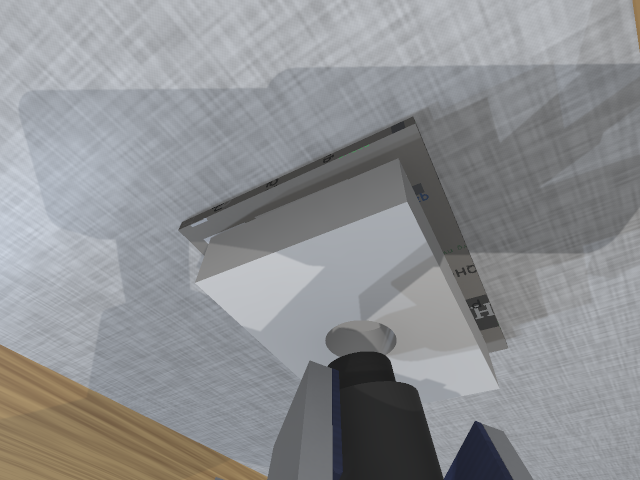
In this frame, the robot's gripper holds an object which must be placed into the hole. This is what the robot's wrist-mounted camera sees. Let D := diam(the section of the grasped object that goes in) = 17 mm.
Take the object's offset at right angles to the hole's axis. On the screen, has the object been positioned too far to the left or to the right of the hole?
It has been positioned too far to the left.
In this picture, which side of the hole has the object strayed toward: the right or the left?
It has strayed toward the left.
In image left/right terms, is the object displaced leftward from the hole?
Yes
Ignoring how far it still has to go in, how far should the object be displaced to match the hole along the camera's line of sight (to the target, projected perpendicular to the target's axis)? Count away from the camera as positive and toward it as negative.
-2.7 mm
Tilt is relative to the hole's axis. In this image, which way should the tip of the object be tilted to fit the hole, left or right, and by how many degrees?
Right, 9 degrees
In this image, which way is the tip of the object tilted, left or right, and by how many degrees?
Left, 9 degrees
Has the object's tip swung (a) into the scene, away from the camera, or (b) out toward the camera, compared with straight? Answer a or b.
b
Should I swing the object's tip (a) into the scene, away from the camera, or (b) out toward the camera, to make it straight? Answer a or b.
a
